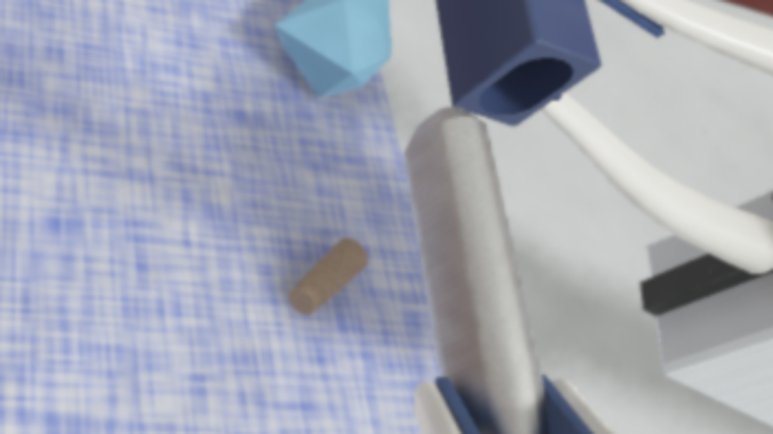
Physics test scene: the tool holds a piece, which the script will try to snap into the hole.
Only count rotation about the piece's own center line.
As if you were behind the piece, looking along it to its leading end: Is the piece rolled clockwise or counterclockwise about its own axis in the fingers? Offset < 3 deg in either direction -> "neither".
clockwise
